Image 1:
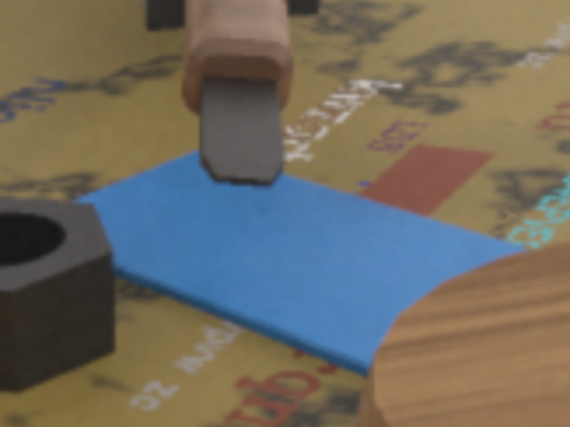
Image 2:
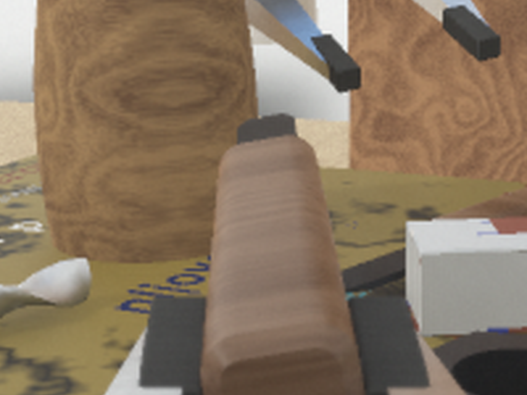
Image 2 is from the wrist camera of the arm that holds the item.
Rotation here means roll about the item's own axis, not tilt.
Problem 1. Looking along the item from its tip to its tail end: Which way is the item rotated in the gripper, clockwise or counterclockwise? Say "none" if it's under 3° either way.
clockwise
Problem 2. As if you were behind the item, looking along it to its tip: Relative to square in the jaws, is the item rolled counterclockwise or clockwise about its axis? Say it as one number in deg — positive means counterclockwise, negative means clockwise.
10.2
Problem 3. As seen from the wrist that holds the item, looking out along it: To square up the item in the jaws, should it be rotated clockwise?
yes
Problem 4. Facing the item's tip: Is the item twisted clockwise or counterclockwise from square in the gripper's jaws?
clockwise
